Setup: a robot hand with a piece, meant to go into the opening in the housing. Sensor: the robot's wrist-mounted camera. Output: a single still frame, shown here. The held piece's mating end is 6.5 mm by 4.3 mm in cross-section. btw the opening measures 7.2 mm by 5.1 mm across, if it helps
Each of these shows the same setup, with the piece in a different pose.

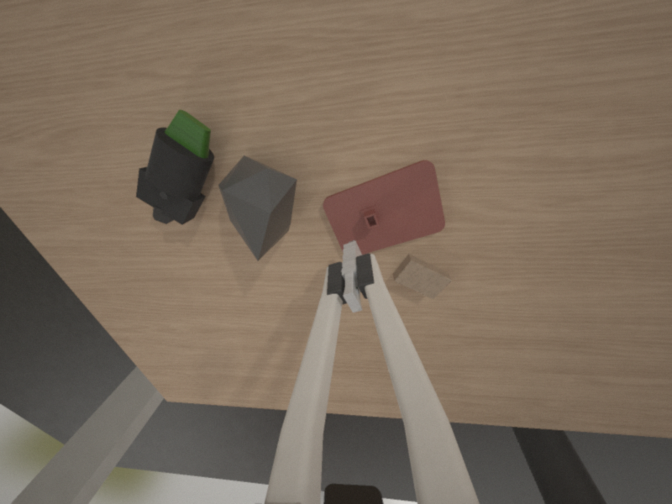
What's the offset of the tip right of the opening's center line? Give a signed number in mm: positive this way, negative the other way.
-13.4
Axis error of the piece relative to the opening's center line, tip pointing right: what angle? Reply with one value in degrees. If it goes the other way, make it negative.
-2
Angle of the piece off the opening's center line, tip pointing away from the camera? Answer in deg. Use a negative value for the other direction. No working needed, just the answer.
-3
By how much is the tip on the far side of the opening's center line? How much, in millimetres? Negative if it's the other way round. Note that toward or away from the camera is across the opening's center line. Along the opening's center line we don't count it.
15.9
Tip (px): (353, 244)
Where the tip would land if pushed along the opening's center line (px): (353, 241)
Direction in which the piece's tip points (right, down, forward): [0.07, -0.55, 0.83]

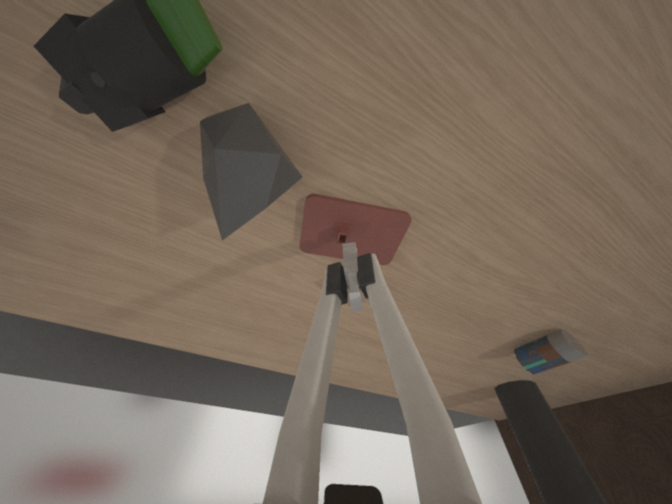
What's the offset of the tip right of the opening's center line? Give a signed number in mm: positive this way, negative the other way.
5.0
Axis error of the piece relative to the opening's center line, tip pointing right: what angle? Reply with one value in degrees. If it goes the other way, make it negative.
-2
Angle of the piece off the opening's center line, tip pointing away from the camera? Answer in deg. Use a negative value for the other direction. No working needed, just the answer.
9
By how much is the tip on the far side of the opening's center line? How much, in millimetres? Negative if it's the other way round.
2.0
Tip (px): (349, 245)
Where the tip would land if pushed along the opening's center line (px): (349, 240)
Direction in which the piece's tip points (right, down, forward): [-0.01, -0.53, 0.85]

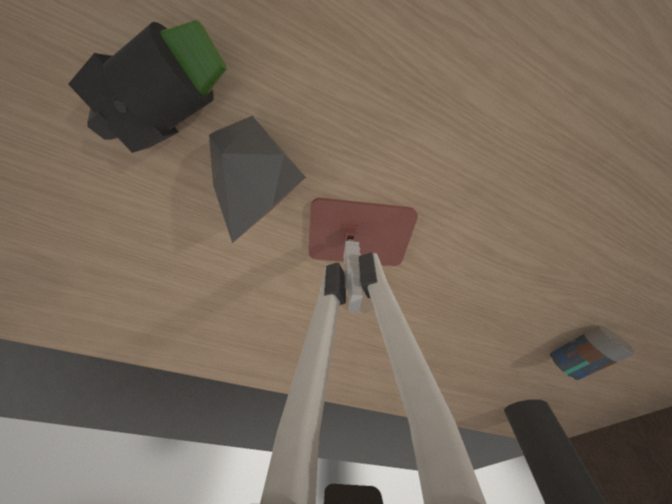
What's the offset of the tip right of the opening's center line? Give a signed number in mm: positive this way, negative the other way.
-0.1
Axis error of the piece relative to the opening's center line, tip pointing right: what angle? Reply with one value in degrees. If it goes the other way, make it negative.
0
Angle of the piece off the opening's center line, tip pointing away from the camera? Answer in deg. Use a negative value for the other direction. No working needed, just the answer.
0
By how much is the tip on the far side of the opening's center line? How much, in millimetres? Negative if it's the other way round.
-0.2
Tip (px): (350, 243)
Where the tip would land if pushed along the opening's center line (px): (350, 239)
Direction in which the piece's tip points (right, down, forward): [0.01, -0.58, 0.81]

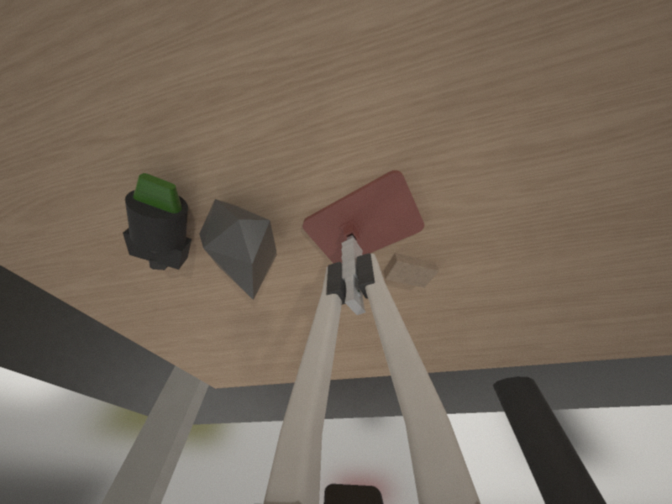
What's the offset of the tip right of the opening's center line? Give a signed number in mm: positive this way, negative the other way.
0.0
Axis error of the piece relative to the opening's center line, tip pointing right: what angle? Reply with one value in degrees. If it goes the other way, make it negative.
0
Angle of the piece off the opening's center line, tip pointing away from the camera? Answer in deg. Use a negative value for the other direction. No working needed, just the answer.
0
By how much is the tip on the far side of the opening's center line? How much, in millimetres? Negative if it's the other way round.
-0.1
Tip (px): (351, 239)
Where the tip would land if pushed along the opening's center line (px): (351, 237)
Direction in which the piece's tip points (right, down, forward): [0.02, -0.66, 0.75]

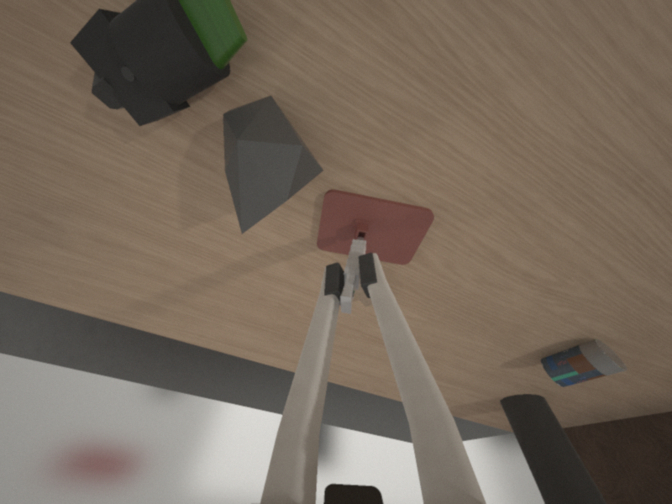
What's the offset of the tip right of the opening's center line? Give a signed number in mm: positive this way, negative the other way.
-0.5
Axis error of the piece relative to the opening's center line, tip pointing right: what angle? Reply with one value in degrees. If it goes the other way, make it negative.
8
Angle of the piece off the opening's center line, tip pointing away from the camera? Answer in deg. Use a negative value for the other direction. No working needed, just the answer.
2
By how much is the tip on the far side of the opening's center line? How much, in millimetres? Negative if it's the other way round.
1.8
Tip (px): (360, 240)
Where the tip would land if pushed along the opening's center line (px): (360, 238)
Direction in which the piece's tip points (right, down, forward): [0.22, -0.62, 0.75]

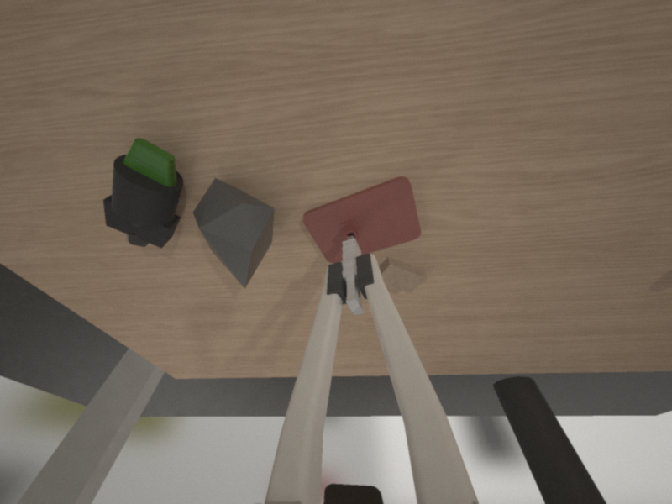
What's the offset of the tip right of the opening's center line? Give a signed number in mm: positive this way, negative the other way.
0.0
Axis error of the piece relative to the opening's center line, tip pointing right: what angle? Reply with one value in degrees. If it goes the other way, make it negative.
0
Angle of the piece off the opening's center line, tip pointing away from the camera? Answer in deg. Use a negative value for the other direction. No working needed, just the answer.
0
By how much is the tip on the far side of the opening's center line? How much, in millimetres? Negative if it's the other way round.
0.0
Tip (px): (351, 239)
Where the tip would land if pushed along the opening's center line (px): (351, 236)
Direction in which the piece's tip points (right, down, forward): [0.02, -0.66, 0.75]

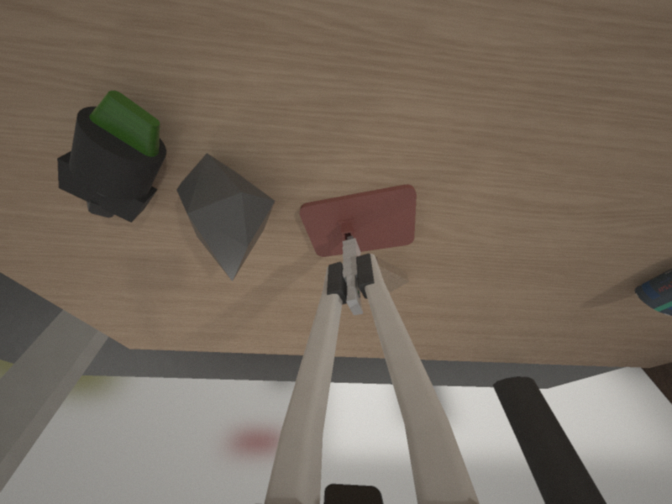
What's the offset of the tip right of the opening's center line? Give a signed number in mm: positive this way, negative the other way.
2.3
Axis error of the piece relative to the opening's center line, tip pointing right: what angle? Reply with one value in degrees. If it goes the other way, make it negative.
0
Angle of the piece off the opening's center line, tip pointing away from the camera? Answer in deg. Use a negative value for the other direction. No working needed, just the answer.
6
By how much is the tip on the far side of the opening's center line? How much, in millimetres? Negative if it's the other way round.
2.5
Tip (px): (351, 239)
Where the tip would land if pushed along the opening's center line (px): (351, 239)
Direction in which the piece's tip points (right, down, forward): [0.02, -0.66, 0.75]

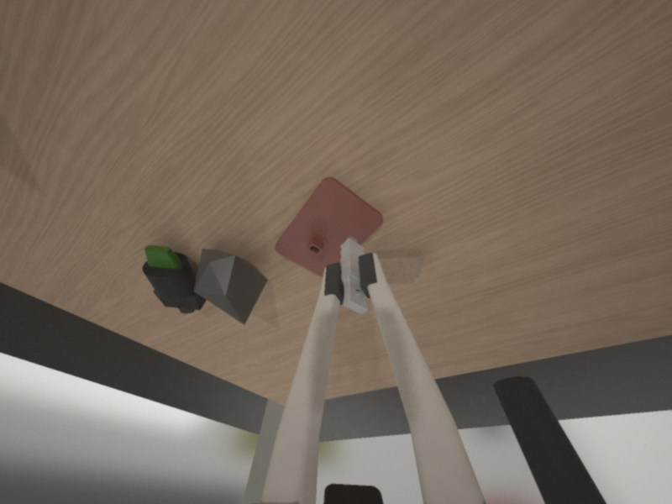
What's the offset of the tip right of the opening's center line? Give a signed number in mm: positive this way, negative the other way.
26.8
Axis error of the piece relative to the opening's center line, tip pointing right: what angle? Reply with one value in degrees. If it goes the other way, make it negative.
-2
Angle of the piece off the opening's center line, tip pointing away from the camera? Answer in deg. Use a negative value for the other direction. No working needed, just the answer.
-1
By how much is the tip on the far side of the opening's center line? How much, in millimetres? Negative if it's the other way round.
-14.8
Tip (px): (351, 239)
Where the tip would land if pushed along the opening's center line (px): (351, 238)
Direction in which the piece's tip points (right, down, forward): [0.02, -0.66, 0.75]
